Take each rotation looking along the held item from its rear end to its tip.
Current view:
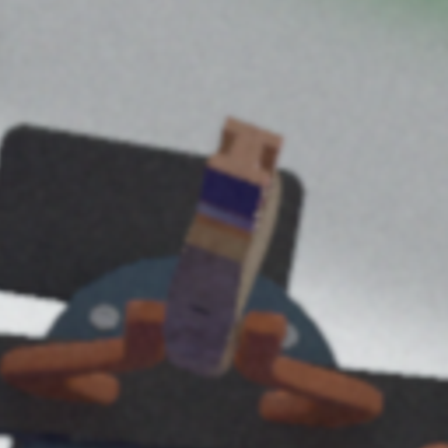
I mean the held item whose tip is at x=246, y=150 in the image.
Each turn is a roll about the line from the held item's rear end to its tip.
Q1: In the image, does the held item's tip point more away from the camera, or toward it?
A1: toward
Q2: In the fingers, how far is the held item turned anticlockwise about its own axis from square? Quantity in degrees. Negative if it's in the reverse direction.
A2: 16
